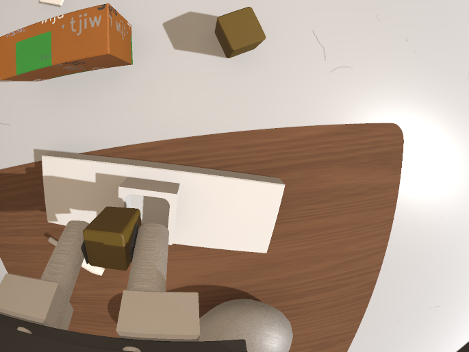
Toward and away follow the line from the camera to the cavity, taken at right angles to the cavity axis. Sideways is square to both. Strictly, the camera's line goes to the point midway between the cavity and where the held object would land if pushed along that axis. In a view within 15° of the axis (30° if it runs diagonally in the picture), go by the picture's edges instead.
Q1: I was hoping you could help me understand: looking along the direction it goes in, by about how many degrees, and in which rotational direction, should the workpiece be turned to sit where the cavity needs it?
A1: 6° clockwise

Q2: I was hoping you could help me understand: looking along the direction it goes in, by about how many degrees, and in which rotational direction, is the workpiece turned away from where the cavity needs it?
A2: 6° counterclockwise

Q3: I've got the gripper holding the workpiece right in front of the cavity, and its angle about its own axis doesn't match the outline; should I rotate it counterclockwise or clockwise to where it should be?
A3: Rotate it 6° clockwise.

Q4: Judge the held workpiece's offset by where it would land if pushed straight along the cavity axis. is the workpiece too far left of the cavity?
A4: yes

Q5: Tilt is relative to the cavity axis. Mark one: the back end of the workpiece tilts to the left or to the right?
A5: left

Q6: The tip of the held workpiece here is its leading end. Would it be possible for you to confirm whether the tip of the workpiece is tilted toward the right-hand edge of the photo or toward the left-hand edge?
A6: It is tilted toward the right-hand edge.

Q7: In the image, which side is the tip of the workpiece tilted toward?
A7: Right
